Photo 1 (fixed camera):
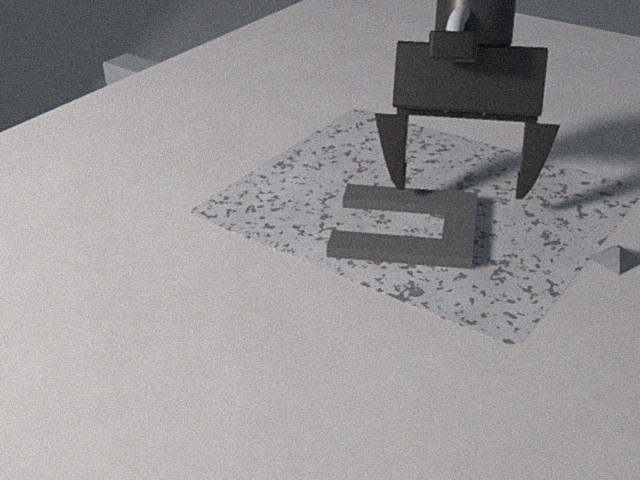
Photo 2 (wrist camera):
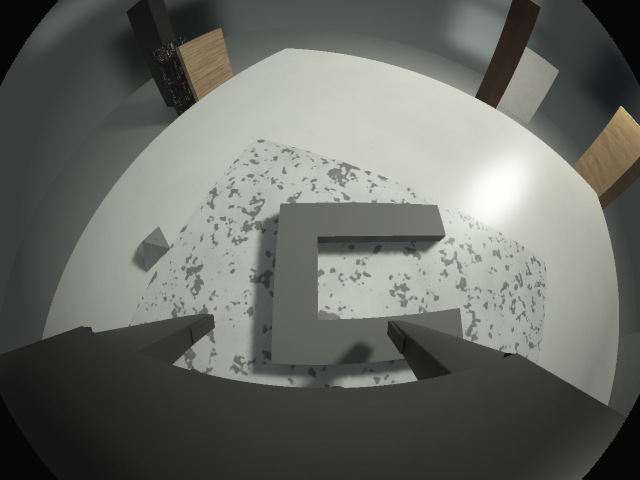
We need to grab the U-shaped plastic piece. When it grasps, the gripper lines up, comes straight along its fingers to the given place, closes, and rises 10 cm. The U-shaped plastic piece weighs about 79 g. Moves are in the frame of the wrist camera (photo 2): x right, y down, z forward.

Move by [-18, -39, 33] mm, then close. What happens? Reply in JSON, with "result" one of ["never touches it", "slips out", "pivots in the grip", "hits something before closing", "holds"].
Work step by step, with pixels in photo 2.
Open fingertips: [209, 252] and [349, 255]
Their height above the table: 7 mm
Way in: clear.
The fingers overlap it by 6 mm from their tips.
Width at the pads: 27 mm
Once gripped, the pads press on it head-on.
Weight: about 79 g
Center of mass: [357, 277]
The pads can hold that.
Answer: {"result": "holds"}

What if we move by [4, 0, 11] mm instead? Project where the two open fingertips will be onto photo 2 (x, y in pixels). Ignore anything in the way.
[227, 316] and [389, 320]

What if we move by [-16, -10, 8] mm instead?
[197, 299] and [359, 308]

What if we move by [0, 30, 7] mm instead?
[225, 358] and [379, 365]
